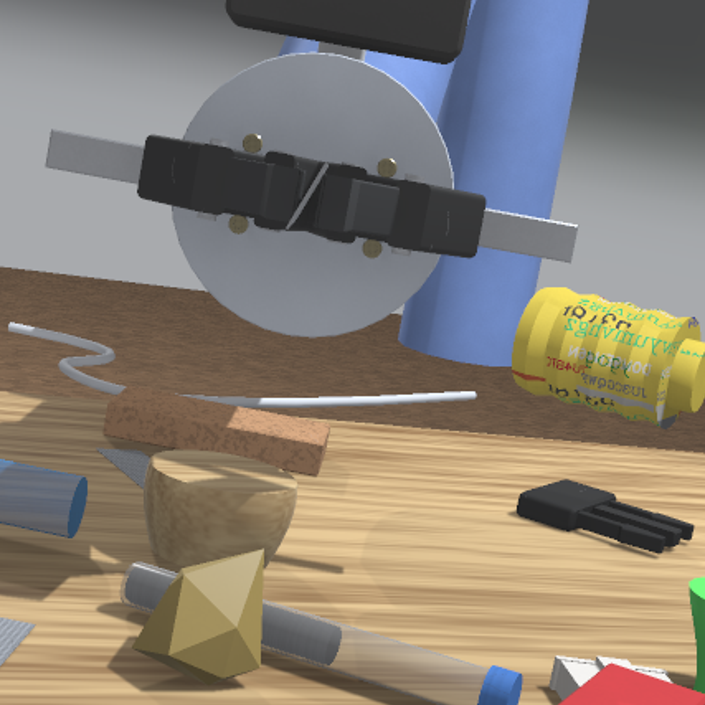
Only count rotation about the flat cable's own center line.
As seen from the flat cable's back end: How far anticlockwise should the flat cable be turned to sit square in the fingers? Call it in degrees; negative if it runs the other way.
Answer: -21
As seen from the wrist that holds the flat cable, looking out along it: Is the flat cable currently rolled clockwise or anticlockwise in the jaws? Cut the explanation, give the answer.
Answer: Anticlockwise
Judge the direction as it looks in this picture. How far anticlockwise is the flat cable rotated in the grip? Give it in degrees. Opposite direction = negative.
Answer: -21
